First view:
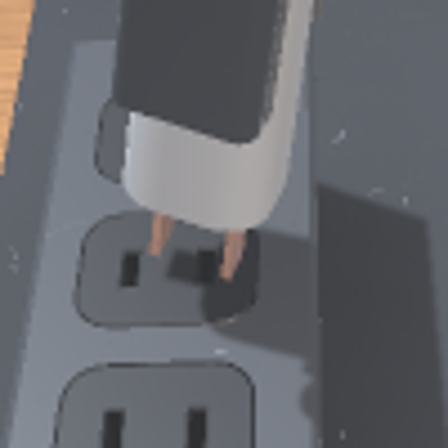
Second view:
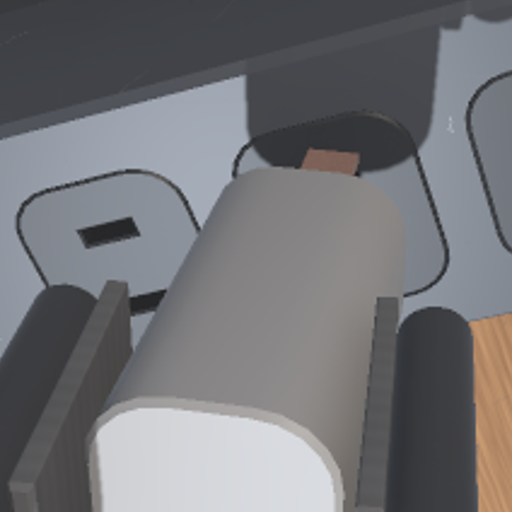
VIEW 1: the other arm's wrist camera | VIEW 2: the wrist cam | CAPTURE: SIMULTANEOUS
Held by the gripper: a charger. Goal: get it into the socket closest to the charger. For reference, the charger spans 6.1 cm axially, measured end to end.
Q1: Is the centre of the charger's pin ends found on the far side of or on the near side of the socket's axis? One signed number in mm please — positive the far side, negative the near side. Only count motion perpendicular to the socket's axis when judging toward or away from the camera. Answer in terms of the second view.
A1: -5
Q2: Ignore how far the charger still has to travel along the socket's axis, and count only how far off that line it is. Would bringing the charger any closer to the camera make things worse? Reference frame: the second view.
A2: Yes
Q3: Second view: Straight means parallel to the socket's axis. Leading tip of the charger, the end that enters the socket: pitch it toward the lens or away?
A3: Toward the lens
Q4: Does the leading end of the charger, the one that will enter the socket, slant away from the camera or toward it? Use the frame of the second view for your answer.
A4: away
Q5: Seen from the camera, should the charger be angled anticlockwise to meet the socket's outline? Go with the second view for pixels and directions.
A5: Yes
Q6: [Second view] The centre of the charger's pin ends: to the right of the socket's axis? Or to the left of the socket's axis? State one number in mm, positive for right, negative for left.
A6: -1
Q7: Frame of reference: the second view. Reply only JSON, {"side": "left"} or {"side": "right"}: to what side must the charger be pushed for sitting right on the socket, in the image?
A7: {"side": "right"}
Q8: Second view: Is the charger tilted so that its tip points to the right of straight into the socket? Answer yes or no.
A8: yes
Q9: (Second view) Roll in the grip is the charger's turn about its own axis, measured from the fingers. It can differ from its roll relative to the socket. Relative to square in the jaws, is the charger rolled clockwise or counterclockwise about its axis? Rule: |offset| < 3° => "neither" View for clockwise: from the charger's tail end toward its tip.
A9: neither
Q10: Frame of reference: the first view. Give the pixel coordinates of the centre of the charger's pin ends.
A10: [196, 256]
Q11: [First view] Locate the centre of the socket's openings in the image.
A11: [168, 267]
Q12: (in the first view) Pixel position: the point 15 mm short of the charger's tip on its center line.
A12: [205, 184]
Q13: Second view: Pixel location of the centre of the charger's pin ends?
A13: [332, 199]
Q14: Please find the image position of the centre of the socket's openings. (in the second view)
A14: [343, 217]
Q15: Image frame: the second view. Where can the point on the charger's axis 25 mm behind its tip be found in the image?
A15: [294, 302]
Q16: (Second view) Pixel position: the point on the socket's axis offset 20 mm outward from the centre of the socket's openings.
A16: [337, 313]
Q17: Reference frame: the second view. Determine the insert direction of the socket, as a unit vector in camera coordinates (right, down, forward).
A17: [0.03, -0.57, 0.82]
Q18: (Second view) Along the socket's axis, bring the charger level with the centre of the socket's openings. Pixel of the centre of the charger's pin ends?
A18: [333, 188]
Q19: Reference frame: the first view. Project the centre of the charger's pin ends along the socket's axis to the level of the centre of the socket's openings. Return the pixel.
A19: [196, 267]
